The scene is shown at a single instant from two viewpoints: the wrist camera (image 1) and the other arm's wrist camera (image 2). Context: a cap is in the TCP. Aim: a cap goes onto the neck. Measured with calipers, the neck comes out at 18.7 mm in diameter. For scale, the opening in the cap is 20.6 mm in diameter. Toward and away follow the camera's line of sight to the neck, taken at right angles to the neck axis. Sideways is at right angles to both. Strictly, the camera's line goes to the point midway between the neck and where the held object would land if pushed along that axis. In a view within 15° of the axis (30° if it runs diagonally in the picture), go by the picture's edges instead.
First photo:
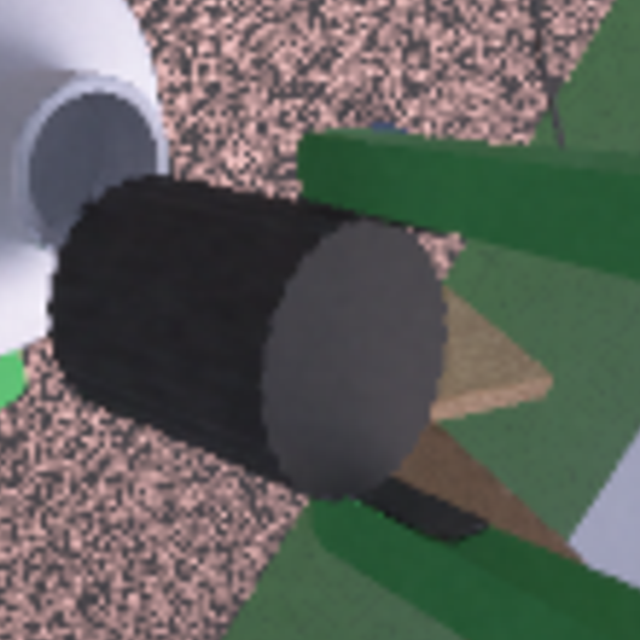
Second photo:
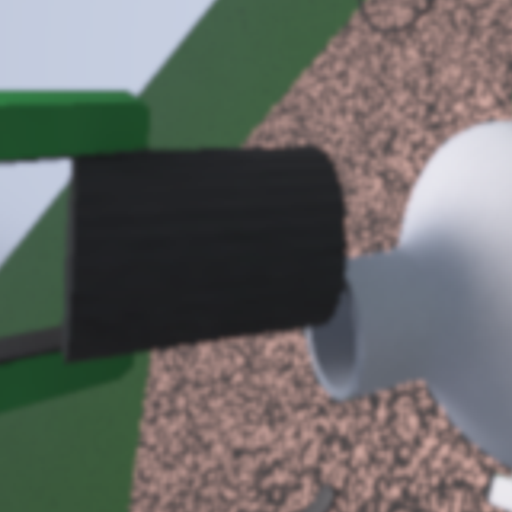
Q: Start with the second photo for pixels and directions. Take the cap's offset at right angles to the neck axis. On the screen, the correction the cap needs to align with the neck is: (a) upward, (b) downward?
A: (b) downward

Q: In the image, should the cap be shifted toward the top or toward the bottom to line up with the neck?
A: Toward the bottom

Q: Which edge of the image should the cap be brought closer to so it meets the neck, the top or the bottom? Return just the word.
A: bottom

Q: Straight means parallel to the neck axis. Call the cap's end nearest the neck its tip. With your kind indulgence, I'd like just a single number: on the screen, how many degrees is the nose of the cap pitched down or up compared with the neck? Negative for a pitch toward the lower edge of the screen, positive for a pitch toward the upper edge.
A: -4°

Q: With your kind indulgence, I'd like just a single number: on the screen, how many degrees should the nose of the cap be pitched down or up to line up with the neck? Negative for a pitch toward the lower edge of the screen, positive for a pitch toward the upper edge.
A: +4°

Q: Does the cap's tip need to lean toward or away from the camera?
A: It needs to lean away from the camera.

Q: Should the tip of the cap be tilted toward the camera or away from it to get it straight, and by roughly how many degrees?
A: Away from the camera, 4°
